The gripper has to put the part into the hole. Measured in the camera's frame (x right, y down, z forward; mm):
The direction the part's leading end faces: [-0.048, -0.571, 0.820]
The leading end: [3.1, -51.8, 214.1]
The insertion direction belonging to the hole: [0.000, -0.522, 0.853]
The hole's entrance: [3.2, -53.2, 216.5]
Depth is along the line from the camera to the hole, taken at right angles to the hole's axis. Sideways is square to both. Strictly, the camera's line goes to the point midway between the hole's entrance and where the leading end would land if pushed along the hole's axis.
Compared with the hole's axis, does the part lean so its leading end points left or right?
left

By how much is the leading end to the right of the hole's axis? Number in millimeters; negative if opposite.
-0.1

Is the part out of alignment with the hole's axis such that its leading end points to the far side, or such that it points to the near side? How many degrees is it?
near side, 3.5°
